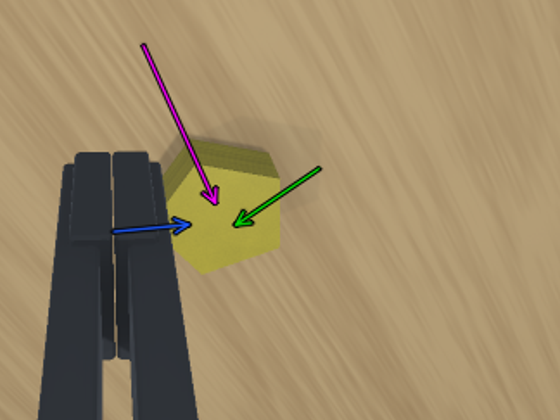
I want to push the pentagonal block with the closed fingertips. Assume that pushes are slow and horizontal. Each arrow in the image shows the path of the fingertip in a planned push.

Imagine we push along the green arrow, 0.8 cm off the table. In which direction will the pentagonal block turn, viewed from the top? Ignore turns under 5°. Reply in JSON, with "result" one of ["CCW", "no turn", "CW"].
{"result": "CW"}
